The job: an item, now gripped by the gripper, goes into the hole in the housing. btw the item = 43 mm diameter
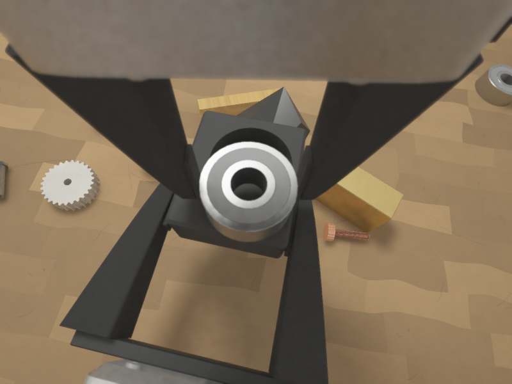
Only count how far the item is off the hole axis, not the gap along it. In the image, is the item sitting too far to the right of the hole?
No

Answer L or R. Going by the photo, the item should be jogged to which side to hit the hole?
R

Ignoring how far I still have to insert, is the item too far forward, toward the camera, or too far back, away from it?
It's too far forward.

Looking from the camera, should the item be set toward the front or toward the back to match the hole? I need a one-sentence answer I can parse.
It should be set toward the back.

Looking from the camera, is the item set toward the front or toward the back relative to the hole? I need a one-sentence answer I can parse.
It is set toward the front.
